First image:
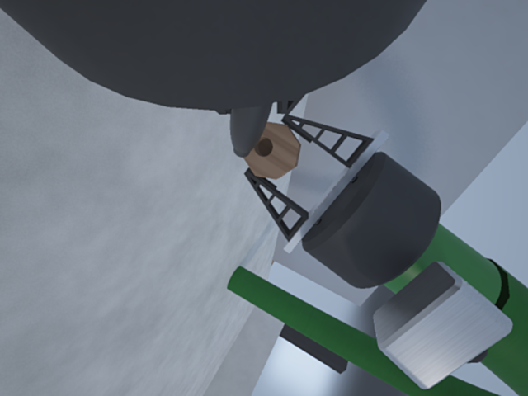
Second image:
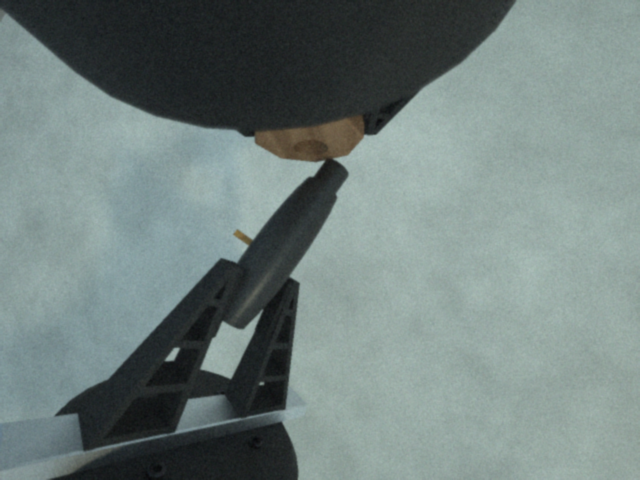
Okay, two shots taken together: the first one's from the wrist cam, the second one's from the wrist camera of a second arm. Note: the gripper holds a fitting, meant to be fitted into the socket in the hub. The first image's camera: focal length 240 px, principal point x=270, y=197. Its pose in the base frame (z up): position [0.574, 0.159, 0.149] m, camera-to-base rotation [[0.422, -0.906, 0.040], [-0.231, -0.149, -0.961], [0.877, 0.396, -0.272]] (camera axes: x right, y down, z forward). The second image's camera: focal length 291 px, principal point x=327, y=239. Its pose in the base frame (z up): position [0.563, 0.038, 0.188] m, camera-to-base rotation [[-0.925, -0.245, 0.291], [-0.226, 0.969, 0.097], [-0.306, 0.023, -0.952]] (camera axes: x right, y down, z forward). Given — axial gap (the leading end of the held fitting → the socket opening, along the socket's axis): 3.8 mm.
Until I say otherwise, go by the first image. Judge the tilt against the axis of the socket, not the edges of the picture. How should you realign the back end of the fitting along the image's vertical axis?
Tilt it down
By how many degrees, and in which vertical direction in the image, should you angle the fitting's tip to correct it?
27° up
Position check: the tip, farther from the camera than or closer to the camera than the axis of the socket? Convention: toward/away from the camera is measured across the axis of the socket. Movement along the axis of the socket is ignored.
Farther
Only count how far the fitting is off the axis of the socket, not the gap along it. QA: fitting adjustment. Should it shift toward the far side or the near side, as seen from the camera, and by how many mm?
Near side, 13 mm
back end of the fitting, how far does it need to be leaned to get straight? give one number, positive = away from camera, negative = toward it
+23°
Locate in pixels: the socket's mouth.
x=263, y=146
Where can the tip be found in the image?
x=241, y=150
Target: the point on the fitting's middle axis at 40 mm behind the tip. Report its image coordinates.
x=250, y=112
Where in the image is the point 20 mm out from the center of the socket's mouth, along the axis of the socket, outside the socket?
x=254, y=145
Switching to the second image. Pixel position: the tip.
x=337, y=167
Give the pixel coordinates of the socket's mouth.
x=310, y=147
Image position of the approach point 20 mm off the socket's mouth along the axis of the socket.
x=310, y=203
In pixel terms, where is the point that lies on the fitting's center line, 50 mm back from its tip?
x=258, y=275
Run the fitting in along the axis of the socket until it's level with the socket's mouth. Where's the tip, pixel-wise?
x=337, y=158
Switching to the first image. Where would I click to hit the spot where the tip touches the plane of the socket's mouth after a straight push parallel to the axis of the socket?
x=243, y=150
